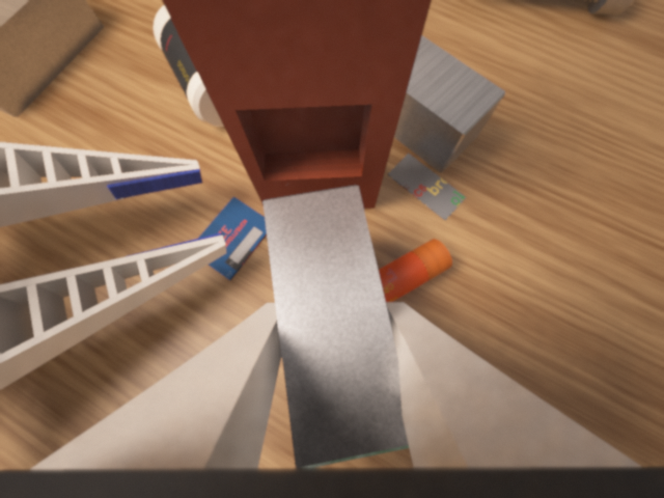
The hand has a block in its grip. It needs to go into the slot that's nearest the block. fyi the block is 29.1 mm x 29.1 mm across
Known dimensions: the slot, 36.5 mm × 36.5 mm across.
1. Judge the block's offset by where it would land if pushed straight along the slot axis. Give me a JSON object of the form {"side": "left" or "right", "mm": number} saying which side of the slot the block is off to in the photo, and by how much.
{"side": "right", "mm": 0.8}
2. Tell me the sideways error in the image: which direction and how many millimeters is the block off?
Right, 0.8 mm
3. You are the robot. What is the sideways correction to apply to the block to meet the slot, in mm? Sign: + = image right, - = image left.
-0.8 mm
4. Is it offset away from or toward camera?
Away
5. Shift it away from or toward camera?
Toward
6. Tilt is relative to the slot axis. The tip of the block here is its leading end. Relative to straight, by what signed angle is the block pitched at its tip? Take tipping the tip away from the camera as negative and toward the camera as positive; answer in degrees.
-2°
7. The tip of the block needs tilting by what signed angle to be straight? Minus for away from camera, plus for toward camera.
+2°
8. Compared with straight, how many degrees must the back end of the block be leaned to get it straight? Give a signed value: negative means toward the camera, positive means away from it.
+2°
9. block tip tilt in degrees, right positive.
-7
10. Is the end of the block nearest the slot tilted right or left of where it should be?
left
